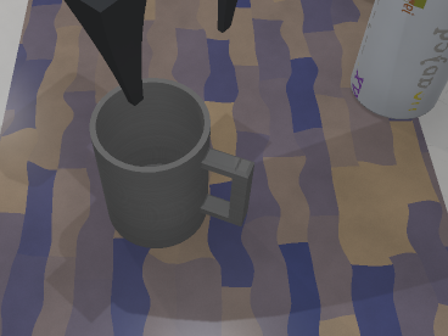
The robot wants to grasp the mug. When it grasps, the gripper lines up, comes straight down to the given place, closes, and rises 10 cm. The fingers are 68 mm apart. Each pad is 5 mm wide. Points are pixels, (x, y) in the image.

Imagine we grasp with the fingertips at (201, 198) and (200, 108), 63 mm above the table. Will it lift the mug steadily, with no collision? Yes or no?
Yes
